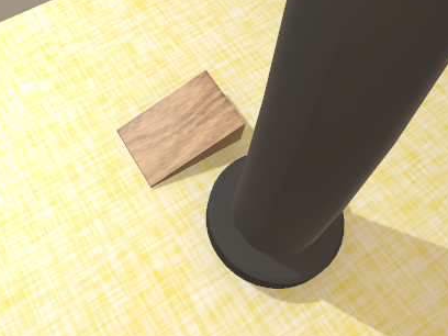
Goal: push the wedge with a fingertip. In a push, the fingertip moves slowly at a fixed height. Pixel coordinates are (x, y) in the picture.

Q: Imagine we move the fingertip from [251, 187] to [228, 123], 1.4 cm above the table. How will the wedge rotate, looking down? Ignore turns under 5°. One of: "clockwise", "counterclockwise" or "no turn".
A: counterclockwise
